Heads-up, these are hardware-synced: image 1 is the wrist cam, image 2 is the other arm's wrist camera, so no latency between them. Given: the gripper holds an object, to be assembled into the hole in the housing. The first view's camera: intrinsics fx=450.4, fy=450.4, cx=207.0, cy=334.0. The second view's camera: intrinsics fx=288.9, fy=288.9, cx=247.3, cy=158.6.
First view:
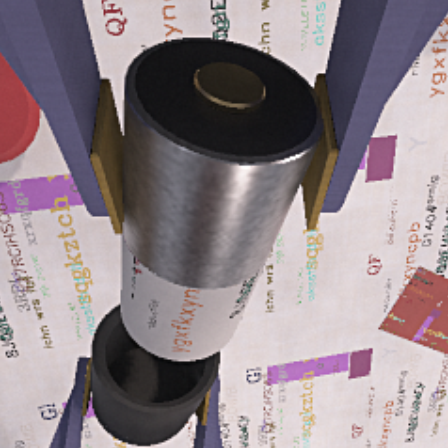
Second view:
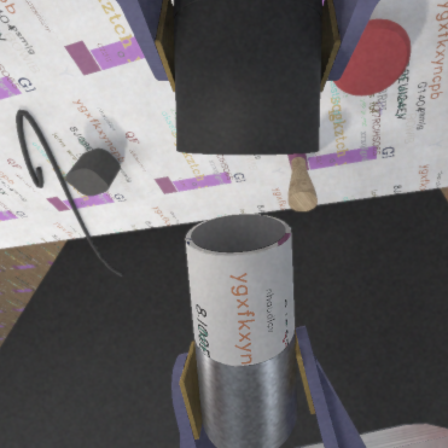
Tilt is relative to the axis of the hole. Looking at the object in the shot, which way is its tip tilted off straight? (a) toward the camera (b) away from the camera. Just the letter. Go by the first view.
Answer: a
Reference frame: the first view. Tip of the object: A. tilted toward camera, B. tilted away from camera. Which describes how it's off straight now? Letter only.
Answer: A
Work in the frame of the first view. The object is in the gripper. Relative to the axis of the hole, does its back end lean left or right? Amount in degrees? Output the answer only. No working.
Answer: 4° left
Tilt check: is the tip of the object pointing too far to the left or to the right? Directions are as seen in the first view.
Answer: right
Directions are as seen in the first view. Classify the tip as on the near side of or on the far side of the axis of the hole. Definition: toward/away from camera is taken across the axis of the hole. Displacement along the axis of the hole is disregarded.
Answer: Far side
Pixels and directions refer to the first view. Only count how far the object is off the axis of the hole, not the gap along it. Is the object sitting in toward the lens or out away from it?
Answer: out
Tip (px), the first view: (180, 309)
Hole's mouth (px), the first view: (157, 350)
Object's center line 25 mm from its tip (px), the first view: (198, 230)
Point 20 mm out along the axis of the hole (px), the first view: (169, 312)
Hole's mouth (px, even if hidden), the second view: (247, 150)
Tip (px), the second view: (238, 230)
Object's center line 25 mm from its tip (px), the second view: (244, 321)
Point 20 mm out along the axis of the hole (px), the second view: (247, 231)
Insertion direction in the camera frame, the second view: [0.00, -1.00, -0.09]
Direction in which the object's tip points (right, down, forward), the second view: [-0.06, -0.99, -0.14]
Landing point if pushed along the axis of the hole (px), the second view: (238, 149)
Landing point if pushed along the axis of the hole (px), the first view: (167, 347)
